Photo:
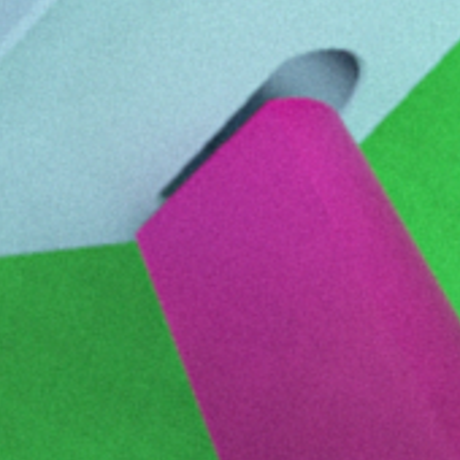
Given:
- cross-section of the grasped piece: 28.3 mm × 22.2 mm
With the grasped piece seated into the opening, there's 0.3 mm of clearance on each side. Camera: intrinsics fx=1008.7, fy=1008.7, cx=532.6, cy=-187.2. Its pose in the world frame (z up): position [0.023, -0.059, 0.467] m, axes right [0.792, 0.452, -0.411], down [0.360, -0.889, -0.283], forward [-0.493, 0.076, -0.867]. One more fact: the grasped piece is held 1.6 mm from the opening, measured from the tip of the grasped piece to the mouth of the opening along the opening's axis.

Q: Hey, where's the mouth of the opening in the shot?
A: (265, 130)

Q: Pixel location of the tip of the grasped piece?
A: (242, 173)

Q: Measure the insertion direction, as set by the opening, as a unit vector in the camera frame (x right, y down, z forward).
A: [-0.60, -0.63, 0.49]

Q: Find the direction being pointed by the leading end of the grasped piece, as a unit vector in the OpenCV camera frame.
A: [-0.55, -0.54, 0.63]

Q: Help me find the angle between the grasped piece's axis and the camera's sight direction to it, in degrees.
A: 57°

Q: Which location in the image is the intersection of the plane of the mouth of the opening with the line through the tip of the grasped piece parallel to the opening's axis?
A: (236, 163)

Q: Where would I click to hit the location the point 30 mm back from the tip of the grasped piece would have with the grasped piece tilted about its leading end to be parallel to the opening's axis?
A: (362, 383)

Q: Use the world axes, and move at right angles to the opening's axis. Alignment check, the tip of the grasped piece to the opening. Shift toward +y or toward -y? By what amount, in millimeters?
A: +y, 6.0 mm

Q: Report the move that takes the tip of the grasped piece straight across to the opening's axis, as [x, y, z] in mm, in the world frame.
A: [2.0, 6.0, 0.5]

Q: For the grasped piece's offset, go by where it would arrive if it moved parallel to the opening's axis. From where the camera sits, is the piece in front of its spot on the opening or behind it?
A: behind

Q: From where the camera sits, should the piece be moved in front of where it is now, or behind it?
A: in front

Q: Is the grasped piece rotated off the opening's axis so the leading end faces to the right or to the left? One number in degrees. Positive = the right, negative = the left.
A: 3

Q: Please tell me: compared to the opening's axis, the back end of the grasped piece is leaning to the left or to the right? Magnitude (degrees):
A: Left, 3°

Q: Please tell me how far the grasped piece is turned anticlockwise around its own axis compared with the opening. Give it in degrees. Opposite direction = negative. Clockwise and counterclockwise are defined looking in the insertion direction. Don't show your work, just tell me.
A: -6

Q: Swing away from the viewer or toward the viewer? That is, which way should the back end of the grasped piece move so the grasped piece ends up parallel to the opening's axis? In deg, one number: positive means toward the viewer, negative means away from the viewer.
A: -9

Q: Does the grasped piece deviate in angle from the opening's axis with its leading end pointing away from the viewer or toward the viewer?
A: Away

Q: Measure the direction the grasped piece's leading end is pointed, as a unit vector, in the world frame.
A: [-0.94, 0.28, -0.17]

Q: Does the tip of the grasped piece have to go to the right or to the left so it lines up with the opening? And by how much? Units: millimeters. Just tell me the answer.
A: Right, 5.1 mm

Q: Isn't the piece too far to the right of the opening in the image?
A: No

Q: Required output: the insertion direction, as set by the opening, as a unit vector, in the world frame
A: [-0.95, 0.32, 0.00]
